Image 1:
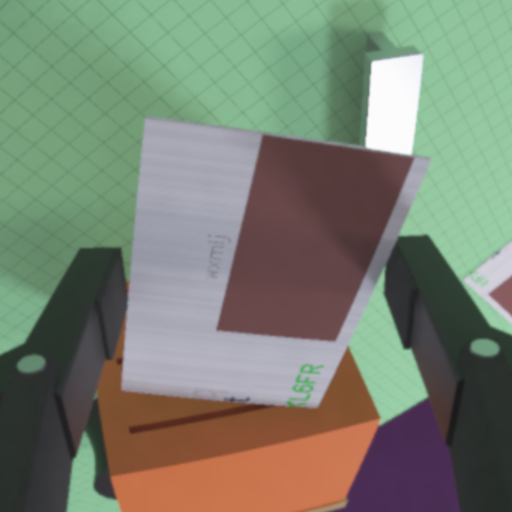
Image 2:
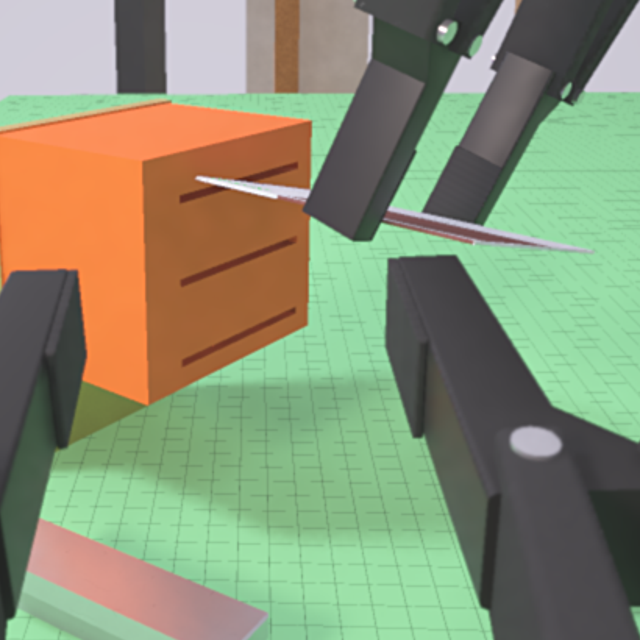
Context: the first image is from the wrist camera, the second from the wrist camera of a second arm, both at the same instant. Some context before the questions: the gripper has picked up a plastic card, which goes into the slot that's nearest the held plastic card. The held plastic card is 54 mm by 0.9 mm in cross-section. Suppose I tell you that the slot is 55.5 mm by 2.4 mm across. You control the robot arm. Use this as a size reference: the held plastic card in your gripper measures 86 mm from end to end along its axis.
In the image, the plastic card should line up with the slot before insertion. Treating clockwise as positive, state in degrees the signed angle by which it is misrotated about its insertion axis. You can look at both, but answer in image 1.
+14°
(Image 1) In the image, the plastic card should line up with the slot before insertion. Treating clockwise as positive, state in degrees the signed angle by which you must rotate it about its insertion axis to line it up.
-14°
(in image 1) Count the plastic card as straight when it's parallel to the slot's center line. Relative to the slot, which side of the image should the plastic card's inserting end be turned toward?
Right
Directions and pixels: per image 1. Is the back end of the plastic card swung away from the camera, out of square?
Yes
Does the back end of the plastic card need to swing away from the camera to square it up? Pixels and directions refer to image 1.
No
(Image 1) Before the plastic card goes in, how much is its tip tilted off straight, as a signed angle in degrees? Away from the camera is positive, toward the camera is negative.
-2°
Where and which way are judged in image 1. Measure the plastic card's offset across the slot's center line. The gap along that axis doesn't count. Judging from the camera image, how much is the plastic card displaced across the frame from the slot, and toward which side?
1.9 mm toward the left
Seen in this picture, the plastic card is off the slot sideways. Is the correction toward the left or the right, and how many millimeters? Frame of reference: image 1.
Toward the right, 1.9 mm
